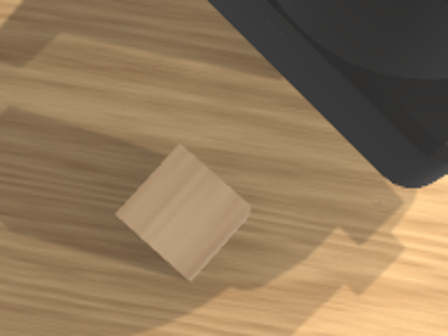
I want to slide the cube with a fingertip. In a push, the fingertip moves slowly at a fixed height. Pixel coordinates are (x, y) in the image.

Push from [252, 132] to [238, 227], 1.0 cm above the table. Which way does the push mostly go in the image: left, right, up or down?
down

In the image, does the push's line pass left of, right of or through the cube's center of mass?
Right of it

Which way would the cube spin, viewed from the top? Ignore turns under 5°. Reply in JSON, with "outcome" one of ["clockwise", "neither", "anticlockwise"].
{"outcome": "clockwise"}
